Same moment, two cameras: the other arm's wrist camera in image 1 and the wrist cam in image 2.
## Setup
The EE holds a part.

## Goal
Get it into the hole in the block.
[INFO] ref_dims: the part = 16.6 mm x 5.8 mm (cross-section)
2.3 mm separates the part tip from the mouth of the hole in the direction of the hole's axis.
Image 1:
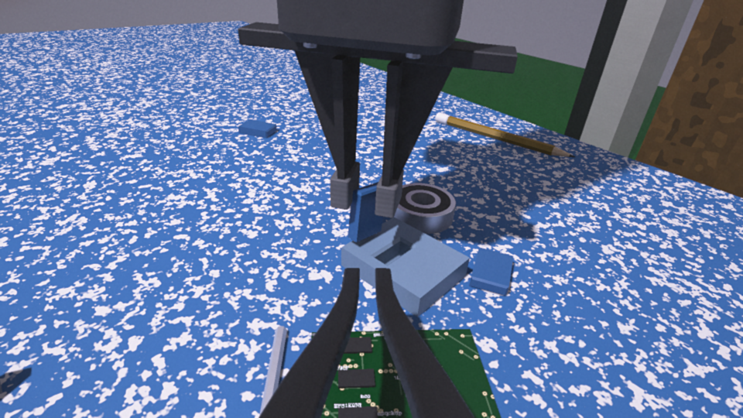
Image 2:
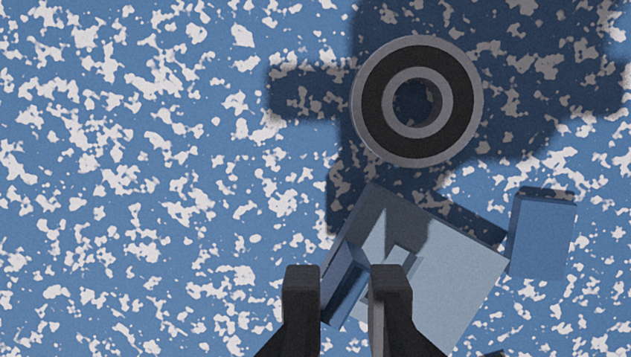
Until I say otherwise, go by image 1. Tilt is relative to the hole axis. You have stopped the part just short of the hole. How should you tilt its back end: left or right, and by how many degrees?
Left, 3°
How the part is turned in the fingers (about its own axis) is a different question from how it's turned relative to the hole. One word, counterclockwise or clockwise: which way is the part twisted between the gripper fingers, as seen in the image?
clockwise
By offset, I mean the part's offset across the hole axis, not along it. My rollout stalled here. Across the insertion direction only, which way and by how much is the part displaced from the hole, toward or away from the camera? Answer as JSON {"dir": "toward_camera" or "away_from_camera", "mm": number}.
{"dir": "away_from_camera", "mm": 6.7}
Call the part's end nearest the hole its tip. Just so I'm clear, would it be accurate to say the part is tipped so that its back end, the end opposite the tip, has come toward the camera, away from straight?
No
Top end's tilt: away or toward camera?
away
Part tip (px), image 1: (364, 235)
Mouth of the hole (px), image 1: (394, 250)
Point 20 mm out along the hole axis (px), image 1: (397, 214)
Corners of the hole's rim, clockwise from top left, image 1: (374, 255), (400, 238), (413, 245), (387, 263)
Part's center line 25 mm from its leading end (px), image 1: (369, 187)
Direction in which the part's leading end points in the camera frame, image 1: [-0.10, 0.88, 0.46]
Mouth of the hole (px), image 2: (391, 278)
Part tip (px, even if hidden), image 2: (339, 268)
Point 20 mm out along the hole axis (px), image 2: (403, 308)
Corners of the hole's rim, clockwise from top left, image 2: (395, 245), (418, 258), (386, 310), (364, 298)
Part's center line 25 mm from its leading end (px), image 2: (346, 296)
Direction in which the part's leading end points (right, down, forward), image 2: [-0.01, -0.07, 1.00]
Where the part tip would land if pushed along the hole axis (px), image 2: (339, 265)
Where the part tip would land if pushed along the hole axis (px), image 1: (364, 239)
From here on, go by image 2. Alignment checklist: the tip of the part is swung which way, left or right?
left
